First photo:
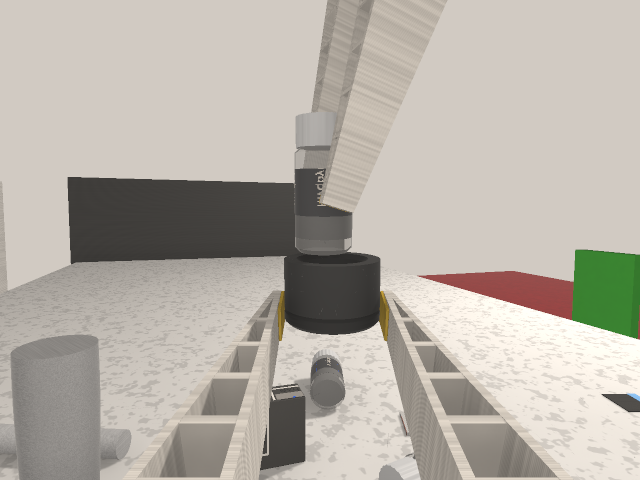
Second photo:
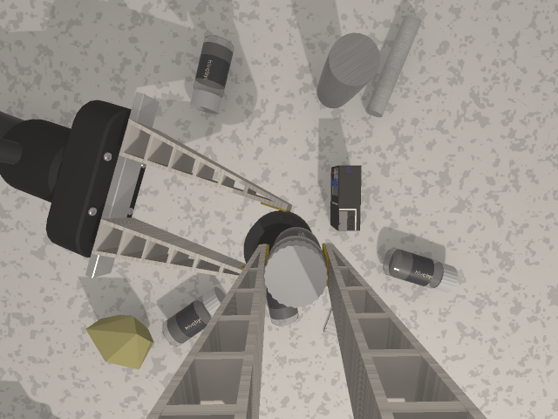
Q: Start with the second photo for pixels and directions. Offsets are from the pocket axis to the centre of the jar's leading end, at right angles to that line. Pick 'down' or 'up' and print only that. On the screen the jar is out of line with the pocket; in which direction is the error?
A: up

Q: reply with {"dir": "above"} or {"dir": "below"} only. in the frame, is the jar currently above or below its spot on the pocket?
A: {"dir": "above"}

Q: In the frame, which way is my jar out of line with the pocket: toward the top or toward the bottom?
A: top

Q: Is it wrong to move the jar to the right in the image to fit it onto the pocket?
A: Yes

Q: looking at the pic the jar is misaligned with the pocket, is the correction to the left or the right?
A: to the left

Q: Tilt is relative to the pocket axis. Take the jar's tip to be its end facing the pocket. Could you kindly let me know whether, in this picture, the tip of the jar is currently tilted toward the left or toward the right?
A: The tip is tilted toward the right.
